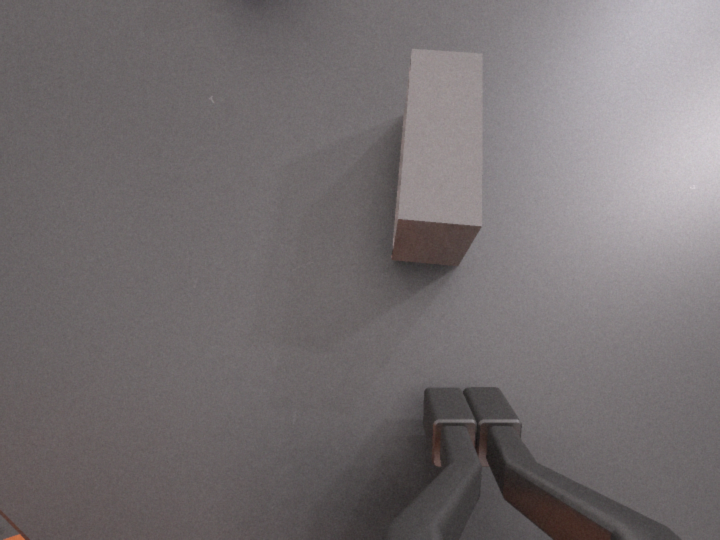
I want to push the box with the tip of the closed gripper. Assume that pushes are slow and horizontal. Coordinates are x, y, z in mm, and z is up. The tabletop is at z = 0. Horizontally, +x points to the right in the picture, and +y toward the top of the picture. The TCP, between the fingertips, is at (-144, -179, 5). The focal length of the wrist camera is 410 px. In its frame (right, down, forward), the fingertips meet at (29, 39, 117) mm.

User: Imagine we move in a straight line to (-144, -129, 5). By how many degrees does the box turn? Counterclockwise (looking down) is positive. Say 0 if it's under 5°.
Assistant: 0

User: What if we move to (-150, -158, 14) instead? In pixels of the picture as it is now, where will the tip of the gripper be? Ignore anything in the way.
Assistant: (442, 327)

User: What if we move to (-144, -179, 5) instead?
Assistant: (461, 408)
